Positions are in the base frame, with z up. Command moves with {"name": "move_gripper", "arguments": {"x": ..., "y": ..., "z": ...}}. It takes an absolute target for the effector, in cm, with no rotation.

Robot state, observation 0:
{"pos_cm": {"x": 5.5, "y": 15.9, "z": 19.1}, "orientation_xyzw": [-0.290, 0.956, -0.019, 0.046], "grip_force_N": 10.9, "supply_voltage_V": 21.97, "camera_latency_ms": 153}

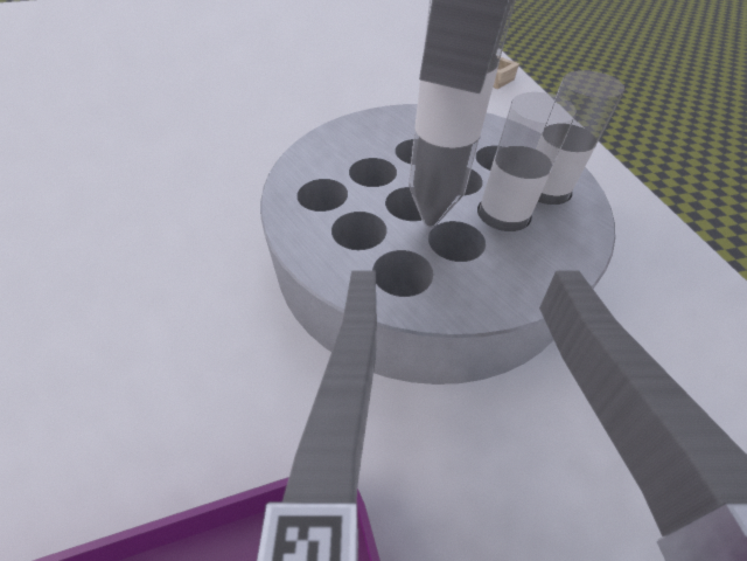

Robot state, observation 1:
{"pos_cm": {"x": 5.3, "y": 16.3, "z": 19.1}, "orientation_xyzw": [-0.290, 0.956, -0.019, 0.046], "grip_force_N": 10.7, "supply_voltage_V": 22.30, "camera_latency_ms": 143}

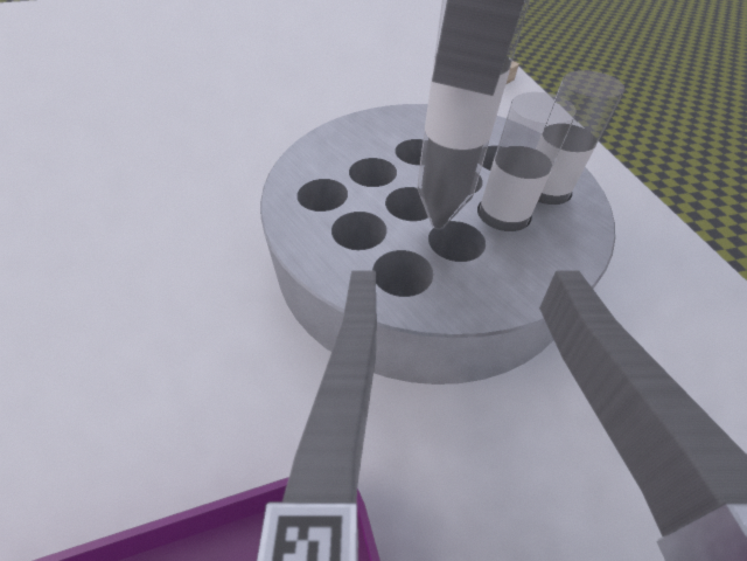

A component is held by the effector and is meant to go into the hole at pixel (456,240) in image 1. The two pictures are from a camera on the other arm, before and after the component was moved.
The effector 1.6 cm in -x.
{"name": "move_gripper", "arguments": {"x": 3.7, "y": 16.3, "z": 19.1}}
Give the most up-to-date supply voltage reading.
22.30 V
